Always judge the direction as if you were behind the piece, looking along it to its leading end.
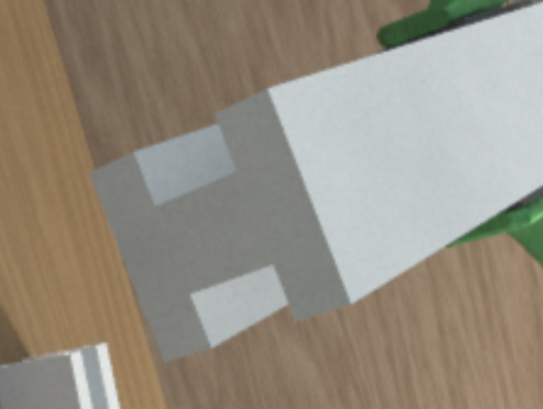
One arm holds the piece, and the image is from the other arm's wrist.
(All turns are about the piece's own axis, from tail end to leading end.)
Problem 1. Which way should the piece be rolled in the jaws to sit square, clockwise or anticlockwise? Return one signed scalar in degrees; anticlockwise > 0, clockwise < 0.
4
